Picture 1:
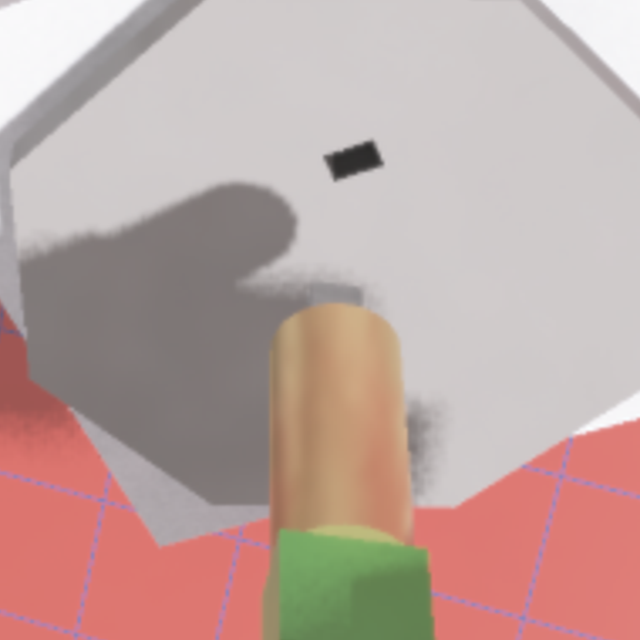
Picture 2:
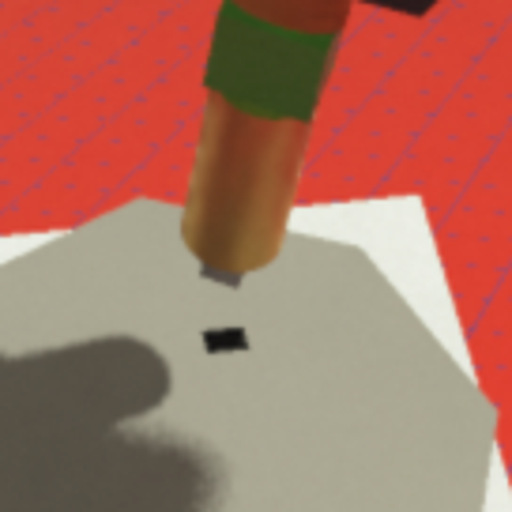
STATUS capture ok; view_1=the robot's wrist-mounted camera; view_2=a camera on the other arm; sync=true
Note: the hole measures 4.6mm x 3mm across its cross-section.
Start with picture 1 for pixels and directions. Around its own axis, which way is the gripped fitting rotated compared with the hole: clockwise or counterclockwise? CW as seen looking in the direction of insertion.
clockwise
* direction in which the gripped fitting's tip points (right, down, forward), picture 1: [0.03, -0.69, 0.72]
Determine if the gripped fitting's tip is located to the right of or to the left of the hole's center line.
left
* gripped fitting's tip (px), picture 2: (222, 274)
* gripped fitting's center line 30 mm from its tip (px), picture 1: (343, 567)
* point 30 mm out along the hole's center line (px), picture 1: (368, 400)
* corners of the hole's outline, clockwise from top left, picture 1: (322, 155), (373, 139), (384, 165), (334, 181)
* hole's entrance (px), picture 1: (353, 160)
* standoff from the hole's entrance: 14.8 mm
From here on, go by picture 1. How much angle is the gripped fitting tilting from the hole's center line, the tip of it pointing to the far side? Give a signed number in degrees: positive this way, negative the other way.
1
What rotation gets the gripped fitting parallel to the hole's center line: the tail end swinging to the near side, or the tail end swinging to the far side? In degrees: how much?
far side, 1 degree
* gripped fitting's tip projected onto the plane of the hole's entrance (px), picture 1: (328, 184)
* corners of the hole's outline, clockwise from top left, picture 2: (201, 330), (243, 326), (249, 349), (207, 353)
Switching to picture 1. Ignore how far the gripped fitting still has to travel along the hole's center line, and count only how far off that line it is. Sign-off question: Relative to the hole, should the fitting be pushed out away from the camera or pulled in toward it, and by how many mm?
In toward the camera, 2.3 mm
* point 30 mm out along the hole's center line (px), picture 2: (269, 168)
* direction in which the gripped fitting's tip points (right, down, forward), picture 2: [-0.08, 0.53, 0.84]
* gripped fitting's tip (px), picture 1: (333, 294)
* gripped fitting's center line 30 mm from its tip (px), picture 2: (267, 81)
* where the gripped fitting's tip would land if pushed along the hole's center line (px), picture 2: (202, 354)
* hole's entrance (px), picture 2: (225, 340)
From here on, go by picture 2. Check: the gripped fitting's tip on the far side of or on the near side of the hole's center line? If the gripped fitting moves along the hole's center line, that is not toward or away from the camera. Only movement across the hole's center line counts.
near side
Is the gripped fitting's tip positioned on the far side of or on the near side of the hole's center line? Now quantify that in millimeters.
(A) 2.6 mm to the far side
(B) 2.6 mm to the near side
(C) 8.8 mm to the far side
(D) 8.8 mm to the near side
B
